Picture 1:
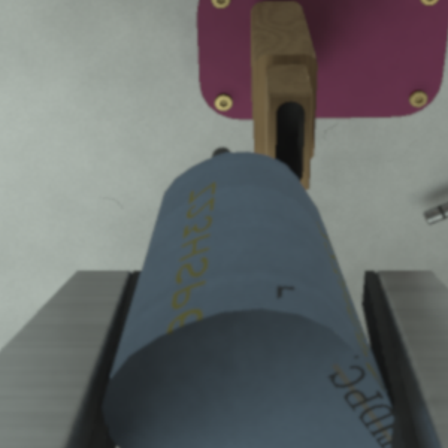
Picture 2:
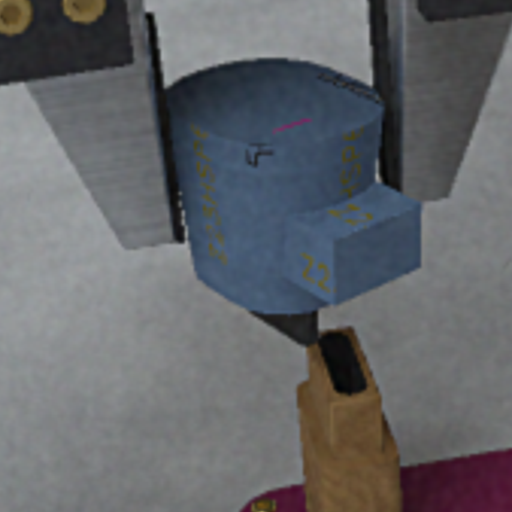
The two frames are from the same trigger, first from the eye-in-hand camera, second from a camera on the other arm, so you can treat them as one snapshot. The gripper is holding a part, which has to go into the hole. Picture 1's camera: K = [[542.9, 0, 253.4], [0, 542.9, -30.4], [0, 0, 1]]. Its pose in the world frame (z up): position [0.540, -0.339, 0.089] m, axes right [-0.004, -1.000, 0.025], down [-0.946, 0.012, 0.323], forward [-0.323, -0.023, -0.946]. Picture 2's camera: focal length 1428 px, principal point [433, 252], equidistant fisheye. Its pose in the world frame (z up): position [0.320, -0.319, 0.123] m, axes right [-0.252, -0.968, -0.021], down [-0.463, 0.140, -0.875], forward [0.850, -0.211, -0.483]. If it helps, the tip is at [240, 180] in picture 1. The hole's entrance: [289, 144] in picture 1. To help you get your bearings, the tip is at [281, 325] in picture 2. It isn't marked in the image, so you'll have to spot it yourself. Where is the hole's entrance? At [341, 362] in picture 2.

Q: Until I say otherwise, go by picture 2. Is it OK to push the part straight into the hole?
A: No. Tilt the part's back end 2° left, pivoting on its tip. Twist it 29° clockwise, as seen from its back end. Shift the part 7.9 mm right and 1.5 mm away from the camera. Then push it straight in.
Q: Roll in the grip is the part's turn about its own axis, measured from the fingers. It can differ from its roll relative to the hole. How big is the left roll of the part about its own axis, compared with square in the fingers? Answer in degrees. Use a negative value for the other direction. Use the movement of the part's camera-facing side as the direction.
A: -29
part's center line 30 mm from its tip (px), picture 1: [252, 392]
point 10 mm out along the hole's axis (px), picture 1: [295, 188]
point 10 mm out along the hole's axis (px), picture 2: [337, 300]
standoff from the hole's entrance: 7.7 mm
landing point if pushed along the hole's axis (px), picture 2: [285, 373]
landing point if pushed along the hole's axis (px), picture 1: [240, 147]
